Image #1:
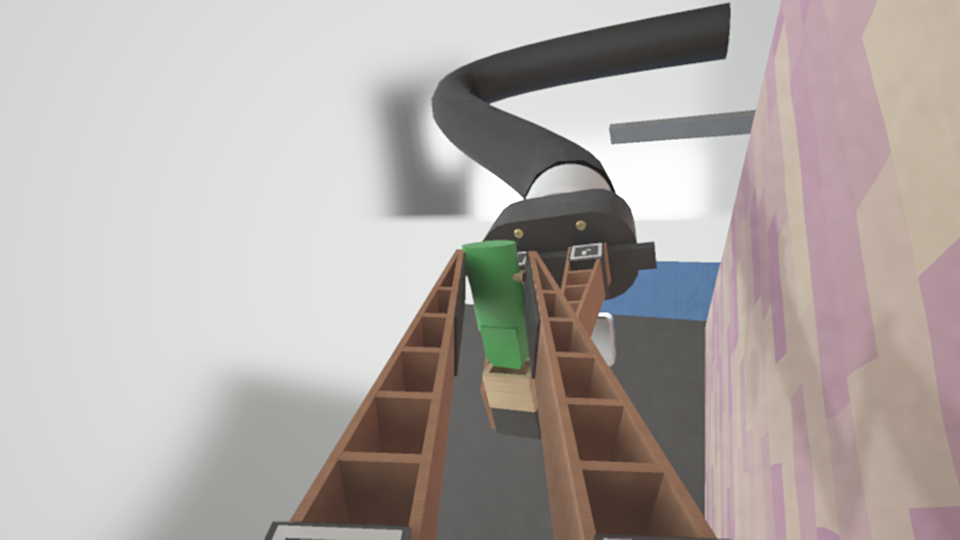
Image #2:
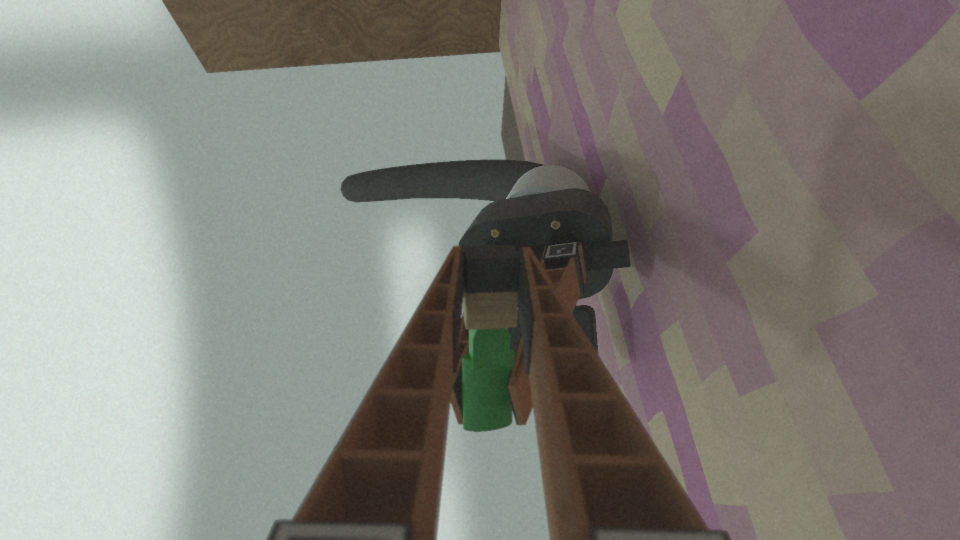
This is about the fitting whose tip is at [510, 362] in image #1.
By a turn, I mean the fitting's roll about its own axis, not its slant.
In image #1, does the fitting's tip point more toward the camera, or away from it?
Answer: away
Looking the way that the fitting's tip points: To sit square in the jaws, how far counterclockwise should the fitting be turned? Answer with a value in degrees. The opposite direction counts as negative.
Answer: 27.6
